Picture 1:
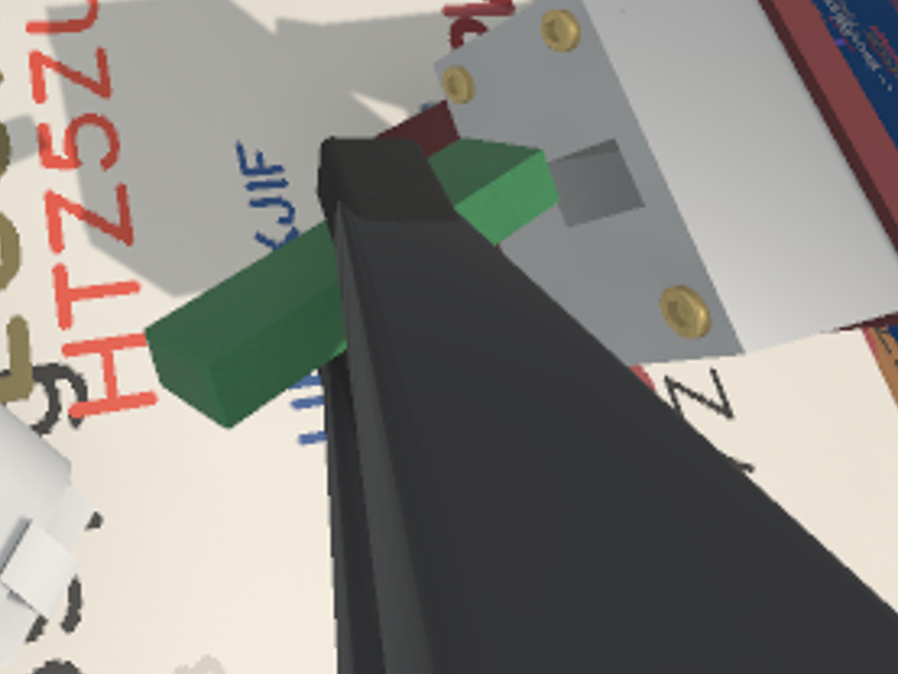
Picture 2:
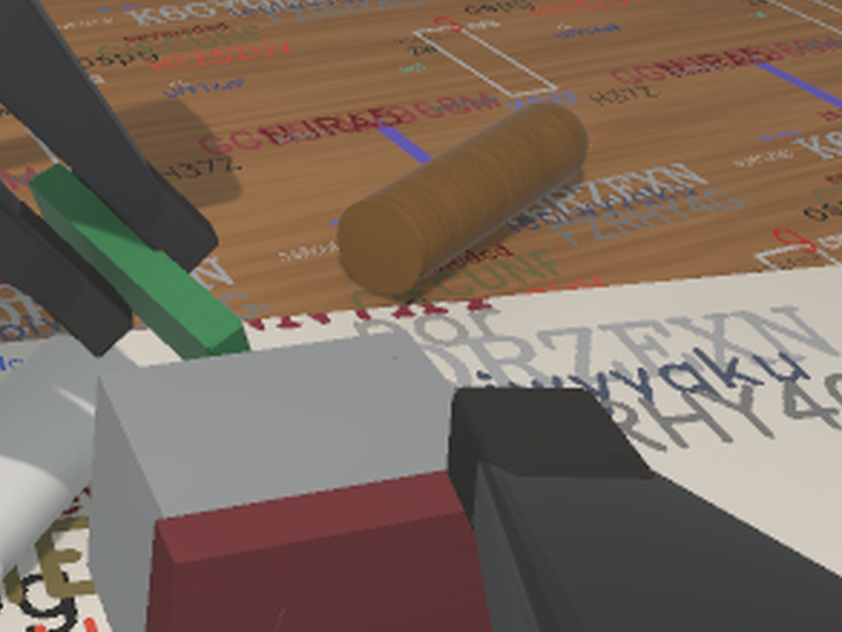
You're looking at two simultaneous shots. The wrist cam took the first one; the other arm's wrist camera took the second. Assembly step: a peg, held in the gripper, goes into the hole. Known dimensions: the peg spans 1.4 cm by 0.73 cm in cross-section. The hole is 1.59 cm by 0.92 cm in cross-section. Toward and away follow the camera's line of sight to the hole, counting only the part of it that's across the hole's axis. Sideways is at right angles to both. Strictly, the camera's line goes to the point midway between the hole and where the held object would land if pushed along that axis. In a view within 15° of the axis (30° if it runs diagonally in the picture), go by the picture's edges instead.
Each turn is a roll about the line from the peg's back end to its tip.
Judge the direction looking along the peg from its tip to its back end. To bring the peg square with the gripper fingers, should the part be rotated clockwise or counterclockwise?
counterclockwise

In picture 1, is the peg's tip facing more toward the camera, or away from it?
away

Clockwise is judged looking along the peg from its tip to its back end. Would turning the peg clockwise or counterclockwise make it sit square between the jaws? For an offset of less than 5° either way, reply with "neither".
counterclockwise

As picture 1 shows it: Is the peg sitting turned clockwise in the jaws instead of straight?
no

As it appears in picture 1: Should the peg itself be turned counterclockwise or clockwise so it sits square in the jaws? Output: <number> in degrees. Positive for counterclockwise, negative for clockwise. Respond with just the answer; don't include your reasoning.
-22
